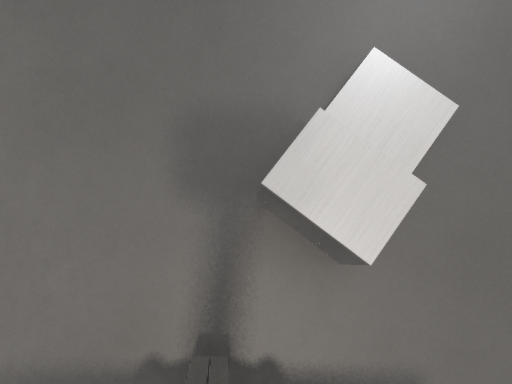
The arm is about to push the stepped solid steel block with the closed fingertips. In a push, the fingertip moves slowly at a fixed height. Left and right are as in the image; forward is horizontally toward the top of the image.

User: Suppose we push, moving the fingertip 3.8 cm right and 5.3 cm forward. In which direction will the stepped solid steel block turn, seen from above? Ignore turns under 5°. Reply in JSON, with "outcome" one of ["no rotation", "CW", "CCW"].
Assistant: {"outcome": "no rotation"}

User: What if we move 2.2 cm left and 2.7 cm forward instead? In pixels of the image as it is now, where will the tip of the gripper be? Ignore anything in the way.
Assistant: (146, 287)
